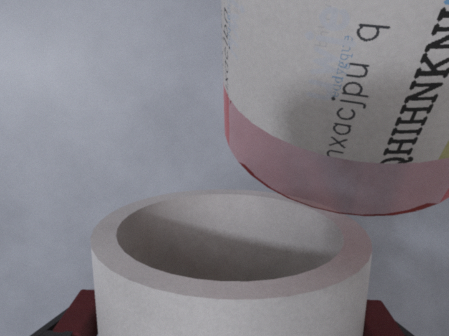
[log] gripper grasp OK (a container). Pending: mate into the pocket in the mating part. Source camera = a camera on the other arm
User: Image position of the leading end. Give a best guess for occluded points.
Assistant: (339, 128)
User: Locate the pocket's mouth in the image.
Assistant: (227, 225)
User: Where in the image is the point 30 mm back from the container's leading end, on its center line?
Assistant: (369, 16)
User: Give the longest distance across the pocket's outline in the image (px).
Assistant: 226 px
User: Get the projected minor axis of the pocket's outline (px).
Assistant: 87 px
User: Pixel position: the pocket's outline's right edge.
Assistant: (342, 234)
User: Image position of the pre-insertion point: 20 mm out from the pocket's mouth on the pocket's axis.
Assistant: (228, 159)
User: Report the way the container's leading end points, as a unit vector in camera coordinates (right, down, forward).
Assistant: [0.07, 0.69, 0.72]
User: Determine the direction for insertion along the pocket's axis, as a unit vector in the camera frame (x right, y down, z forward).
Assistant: [0.01, 0.97, 0.24]
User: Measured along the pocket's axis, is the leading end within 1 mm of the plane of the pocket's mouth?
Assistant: No
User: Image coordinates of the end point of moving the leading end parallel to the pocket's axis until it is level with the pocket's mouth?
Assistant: (331, 230)
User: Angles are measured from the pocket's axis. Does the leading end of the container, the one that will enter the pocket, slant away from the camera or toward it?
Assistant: away
